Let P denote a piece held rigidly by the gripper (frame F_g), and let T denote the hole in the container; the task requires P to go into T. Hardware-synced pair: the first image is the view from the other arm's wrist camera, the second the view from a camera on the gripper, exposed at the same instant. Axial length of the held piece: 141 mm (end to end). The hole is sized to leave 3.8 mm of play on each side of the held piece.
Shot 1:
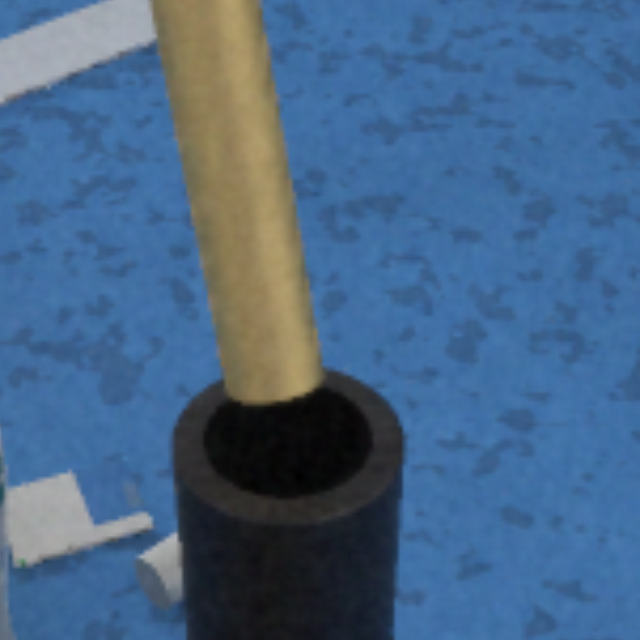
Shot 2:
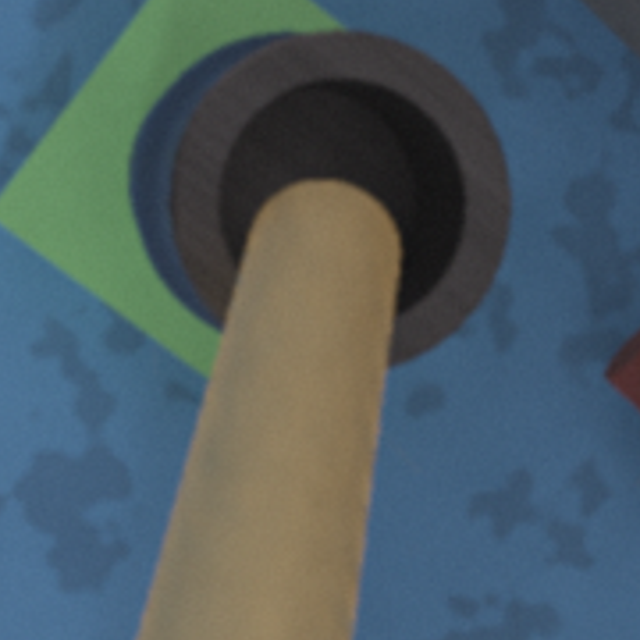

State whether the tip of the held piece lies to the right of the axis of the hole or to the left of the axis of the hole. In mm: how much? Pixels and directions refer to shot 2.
left, 1.9 mm
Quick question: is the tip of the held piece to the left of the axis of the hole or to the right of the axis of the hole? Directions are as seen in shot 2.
left
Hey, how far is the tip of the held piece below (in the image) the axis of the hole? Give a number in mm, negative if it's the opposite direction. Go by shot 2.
3.2
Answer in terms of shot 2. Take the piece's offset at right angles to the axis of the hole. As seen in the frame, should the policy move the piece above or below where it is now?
Above
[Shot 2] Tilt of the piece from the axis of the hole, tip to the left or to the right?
right
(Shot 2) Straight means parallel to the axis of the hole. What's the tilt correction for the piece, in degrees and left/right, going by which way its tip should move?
9° left
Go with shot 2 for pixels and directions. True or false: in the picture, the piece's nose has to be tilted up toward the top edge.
False
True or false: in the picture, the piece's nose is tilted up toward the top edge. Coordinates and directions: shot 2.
True
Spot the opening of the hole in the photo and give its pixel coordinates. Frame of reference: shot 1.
(287, 437)
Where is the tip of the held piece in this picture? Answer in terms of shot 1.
(275, 382)
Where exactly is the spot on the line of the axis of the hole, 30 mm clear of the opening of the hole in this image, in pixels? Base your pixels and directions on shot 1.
(286, 212)
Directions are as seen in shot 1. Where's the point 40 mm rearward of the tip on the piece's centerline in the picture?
(207, 17)
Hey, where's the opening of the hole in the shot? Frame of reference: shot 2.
(343, 204)
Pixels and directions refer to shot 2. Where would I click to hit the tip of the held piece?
(324, 251)
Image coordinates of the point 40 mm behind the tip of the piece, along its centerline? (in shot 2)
(270, 521)
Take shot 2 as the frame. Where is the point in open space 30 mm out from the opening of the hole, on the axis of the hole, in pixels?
(392, 216)
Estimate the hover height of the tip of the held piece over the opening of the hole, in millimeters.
4.9 mm
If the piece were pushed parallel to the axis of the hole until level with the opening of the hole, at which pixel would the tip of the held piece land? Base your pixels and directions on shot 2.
(318, 248)
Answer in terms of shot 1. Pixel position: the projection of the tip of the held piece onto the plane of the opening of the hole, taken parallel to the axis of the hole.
(275, 416)
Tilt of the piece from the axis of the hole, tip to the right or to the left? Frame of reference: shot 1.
right
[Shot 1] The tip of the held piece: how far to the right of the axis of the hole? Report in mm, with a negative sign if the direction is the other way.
-1.3
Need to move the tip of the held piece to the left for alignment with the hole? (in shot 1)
no
